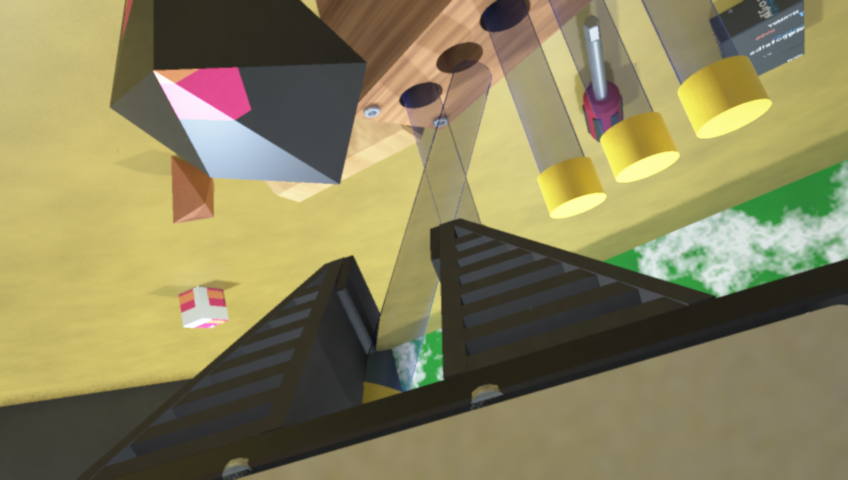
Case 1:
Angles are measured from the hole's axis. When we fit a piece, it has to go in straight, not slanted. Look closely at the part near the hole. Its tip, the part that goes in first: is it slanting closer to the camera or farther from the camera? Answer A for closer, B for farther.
B

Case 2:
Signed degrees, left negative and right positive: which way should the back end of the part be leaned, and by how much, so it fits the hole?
+27.0°

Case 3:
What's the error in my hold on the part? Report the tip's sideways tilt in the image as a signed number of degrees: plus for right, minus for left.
27.0°

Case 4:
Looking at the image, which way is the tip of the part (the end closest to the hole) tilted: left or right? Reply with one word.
right

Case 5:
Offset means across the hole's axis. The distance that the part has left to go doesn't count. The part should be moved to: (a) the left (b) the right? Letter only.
a
